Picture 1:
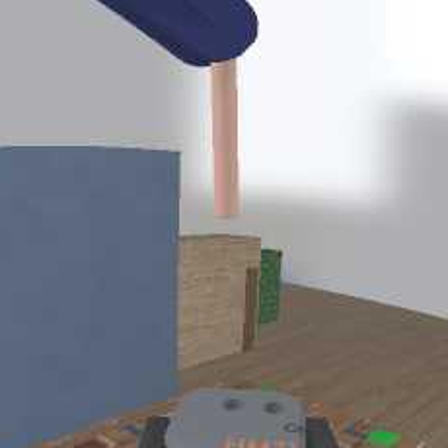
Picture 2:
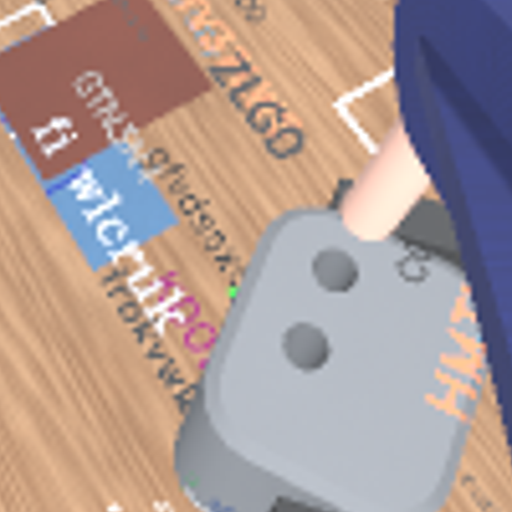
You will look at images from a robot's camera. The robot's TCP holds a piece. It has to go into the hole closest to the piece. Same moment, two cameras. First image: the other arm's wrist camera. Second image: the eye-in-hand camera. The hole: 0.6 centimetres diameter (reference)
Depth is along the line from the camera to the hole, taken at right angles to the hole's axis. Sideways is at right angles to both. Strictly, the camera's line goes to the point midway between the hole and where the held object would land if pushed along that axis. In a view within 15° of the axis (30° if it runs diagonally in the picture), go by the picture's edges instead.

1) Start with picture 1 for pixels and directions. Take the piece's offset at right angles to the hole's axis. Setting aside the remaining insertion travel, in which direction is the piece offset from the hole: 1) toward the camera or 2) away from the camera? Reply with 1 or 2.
2

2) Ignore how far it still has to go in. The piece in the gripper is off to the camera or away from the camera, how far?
Away from the camera, 2 mm.

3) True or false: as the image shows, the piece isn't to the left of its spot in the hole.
False

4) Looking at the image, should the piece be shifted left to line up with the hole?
No

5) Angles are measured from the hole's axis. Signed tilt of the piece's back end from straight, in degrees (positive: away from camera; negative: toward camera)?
-2°

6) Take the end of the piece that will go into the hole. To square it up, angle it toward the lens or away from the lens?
Toward the lens

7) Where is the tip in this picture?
(226, 216)

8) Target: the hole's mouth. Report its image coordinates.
(233, 404)

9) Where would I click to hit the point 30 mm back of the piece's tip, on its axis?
(224, 90)

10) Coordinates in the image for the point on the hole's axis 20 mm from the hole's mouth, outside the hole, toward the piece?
(234, 336)

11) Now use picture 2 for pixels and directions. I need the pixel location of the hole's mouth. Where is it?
(306, 346)

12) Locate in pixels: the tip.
(367, 214)

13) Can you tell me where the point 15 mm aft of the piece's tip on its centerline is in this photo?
(407, 160)

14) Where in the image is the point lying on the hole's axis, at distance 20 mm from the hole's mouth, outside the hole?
(336, 297)

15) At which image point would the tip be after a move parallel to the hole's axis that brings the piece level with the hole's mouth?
(285, 355)

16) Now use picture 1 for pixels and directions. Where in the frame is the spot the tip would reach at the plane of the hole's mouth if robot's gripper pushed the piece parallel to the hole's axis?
(225, 400)
